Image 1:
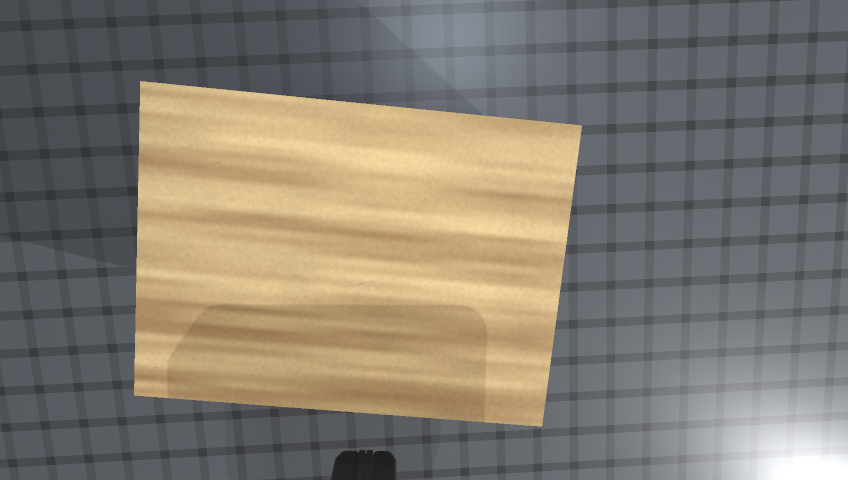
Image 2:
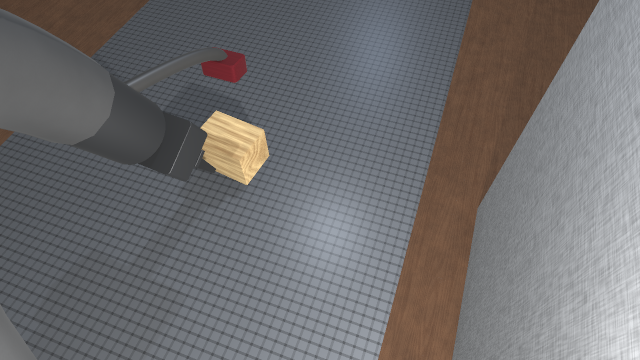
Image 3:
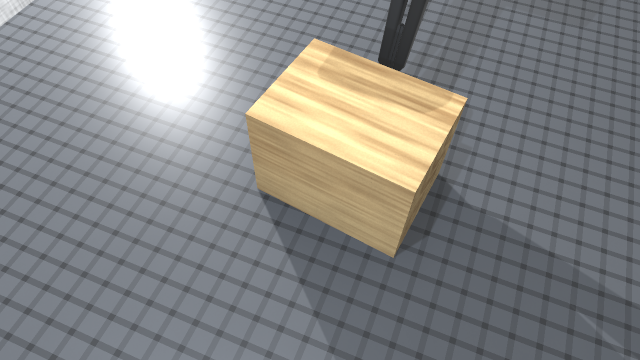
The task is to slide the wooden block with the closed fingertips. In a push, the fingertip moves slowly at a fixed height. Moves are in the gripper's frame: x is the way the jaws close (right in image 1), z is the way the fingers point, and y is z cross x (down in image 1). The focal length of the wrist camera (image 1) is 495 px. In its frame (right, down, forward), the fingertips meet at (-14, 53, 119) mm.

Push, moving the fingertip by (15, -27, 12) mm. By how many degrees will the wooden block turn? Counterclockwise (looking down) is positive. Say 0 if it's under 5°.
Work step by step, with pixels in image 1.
The push goes from (366, 458) to (433, 341).
In image 1, it goes mostly up.
The center of mass is at (366, 242). Projected to the push's height, it's at (361, 249).
The push's line passes right of the center of mass.
Pushing up, right of the center of mass, turns it counterclockwise.
Answer: 14
